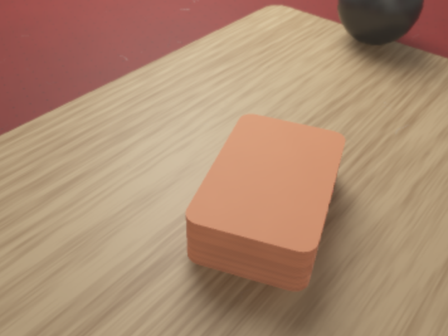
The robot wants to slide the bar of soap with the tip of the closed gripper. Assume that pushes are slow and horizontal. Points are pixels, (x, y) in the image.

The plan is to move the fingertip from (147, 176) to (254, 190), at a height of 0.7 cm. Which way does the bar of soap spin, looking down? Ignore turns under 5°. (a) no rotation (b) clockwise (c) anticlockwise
b
